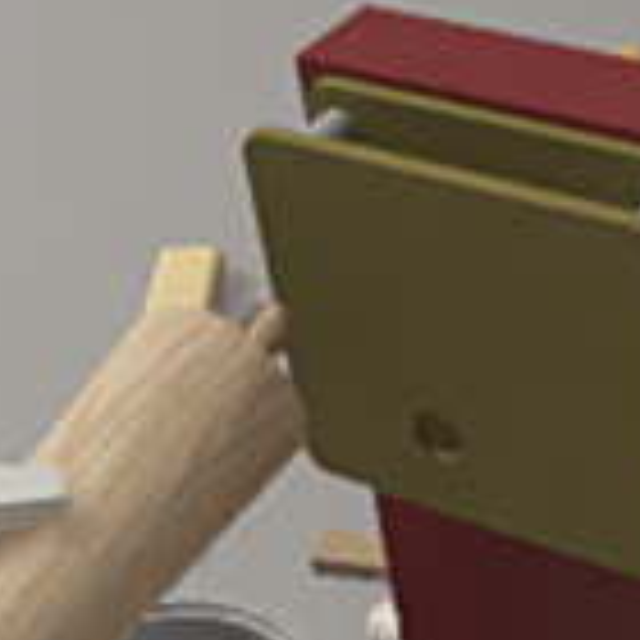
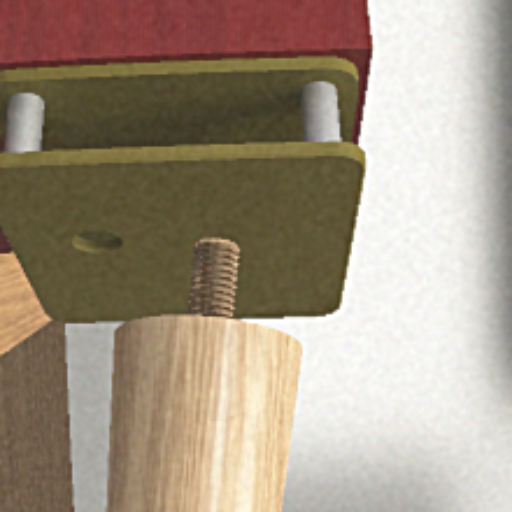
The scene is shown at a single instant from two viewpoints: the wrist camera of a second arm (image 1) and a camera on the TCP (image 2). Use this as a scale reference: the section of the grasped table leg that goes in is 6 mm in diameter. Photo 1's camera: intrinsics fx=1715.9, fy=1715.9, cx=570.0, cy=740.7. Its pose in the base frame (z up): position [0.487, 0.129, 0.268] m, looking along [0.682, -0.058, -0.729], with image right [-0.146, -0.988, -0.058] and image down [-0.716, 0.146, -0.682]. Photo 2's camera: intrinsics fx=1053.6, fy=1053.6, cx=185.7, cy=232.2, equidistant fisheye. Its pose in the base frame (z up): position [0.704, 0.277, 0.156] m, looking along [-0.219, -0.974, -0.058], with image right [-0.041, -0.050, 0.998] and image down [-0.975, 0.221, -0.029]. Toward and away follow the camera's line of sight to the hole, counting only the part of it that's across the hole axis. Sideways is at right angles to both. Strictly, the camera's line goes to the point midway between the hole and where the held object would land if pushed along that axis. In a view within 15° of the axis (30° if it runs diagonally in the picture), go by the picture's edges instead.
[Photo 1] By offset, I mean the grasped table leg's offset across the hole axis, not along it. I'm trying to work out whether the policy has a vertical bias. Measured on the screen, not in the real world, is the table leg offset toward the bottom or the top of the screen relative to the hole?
Top

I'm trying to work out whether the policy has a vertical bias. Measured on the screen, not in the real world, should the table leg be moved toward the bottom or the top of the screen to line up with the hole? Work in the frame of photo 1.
Bottom

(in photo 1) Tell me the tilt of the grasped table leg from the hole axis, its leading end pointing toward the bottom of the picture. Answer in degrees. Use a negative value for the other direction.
-7
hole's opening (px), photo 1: [437, 436]
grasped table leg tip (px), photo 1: [276, 321]
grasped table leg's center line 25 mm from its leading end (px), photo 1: [163, 453]
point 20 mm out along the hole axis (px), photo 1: [349, 526]
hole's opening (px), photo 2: [97, 242]
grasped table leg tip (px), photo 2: [216, 246]
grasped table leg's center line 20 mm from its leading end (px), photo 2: [203, 398]
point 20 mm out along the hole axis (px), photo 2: [92, 372]
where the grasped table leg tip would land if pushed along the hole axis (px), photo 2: [215, 188]
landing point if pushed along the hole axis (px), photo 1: [316, 286]
